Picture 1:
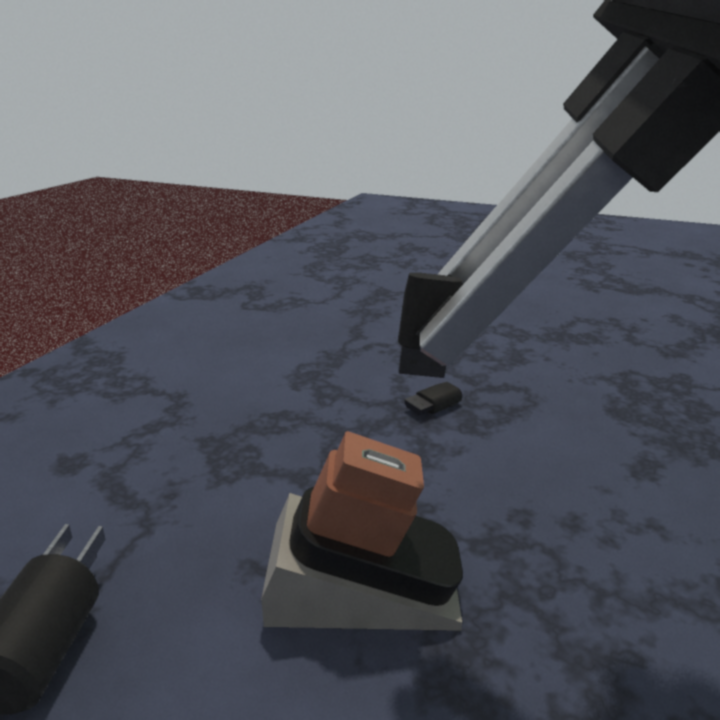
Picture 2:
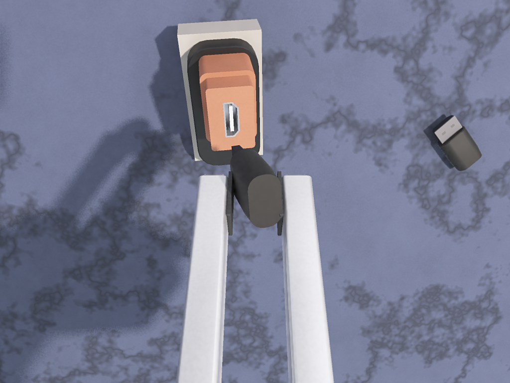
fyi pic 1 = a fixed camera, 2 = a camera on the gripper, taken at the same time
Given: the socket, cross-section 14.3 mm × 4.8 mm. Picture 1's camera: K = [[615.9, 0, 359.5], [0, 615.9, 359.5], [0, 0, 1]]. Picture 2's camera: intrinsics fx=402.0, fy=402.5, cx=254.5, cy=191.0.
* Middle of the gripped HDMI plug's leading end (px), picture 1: (420, 373)
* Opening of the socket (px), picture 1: (383, 459)
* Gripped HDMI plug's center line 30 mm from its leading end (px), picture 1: (435, 277)
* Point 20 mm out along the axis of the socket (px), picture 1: (408, 411)
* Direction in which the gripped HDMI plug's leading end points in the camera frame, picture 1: [-0.11, 0.94, 0.31]
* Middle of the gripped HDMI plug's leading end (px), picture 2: (239, 165)
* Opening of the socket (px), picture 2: (231, 120)
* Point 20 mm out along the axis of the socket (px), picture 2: (236, 147)
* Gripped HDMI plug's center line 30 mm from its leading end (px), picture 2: (265, 201)
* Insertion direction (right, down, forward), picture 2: [-0.13, -0.63, 0.77]
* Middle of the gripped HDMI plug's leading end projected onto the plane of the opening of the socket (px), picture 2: (231, 116)
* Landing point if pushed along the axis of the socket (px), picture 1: (378, 457)
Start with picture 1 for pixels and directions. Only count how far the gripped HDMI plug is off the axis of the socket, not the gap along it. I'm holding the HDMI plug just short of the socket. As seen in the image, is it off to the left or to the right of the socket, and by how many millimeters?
To the left, 2 mm
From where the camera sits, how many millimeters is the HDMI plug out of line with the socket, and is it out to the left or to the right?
2 mm, to the left
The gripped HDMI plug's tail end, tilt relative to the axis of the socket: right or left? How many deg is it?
Left, 17°
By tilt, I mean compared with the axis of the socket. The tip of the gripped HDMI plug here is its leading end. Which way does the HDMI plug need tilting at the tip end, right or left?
Left
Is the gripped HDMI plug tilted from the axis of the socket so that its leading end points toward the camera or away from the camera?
Toward
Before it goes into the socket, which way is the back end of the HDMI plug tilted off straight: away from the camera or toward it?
The back end is tilted 4° away from the camera.
